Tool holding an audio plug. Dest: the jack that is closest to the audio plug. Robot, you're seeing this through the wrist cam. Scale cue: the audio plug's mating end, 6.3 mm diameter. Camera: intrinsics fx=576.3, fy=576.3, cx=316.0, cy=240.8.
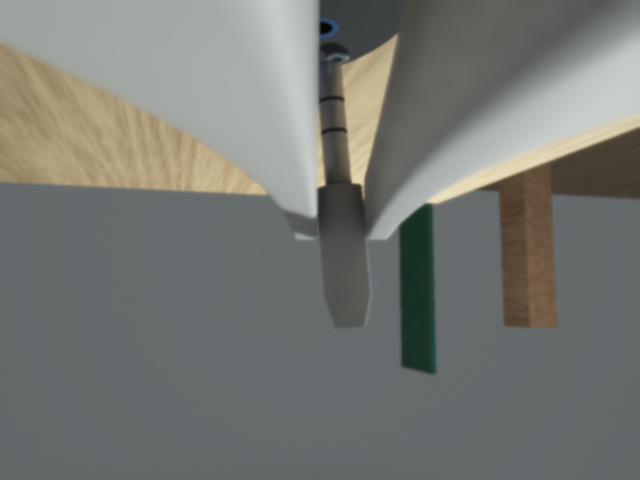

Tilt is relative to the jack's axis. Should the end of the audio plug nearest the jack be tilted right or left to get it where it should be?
right

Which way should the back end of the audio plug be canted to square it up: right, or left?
It should be canted left.

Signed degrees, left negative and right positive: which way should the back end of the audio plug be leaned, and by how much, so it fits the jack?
-4.5°

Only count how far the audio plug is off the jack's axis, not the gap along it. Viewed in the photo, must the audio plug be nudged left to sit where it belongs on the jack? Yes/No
Yes

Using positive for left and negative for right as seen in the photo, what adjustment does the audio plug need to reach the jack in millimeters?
+2 mm

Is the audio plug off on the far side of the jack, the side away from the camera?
Yes
